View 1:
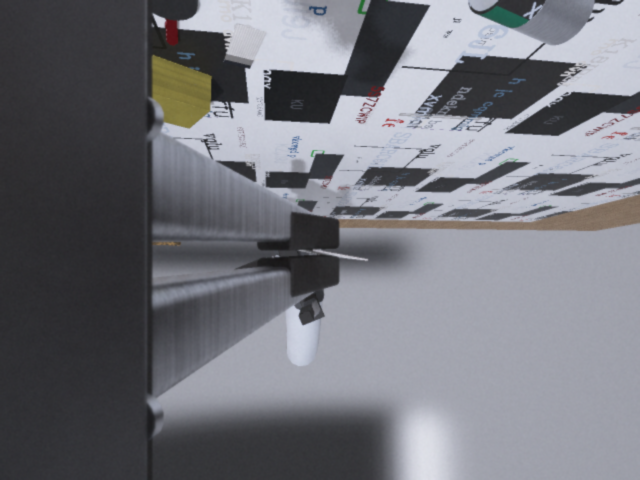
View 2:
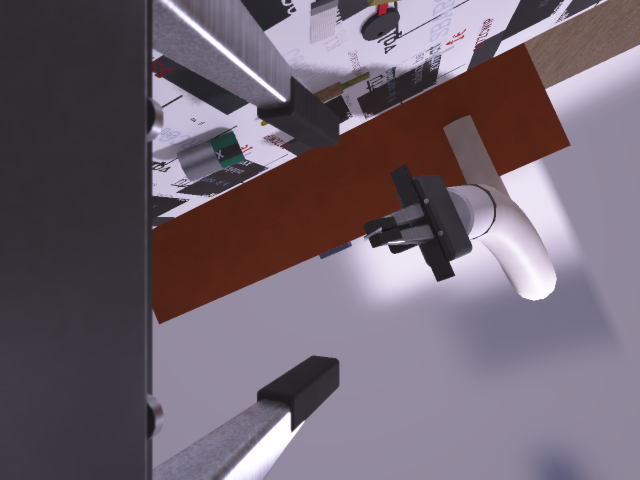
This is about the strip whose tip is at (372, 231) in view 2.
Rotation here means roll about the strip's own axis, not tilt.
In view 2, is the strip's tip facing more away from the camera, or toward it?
toward

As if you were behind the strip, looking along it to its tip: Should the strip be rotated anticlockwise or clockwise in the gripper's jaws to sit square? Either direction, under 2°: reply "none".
anticlockwise

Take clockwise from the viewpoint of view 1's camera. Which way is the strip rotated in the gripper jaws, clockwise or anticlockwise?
clockwise
